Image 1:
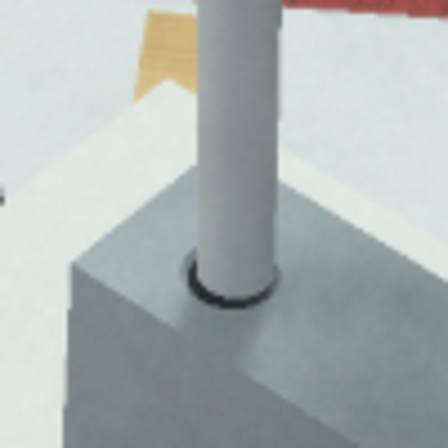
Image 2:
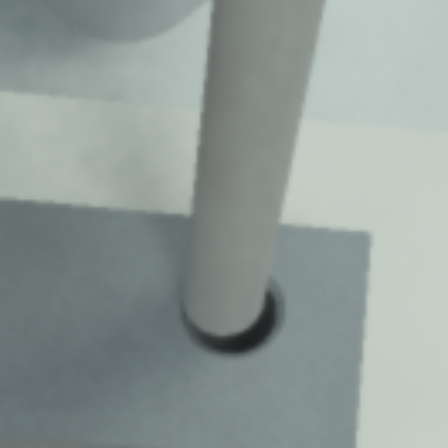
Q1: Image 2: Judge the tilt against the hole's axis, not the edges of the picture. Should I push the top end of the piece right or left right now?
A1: Left
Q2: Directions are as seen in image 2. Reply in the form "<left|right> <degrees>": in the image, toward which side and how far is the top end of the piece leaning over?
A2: right 4
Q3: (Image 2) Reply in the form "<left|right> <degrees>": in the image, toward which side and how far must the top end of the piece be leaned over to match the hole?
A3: left 4
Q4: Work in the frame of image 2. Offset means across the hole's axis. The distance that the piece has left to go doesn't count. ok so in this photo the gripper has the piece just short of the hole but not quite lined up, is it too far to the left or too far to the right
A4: too far to the left
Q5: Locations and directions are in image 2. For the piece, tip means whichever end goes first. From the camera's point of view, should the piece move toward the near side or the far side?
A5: Toward the near side.
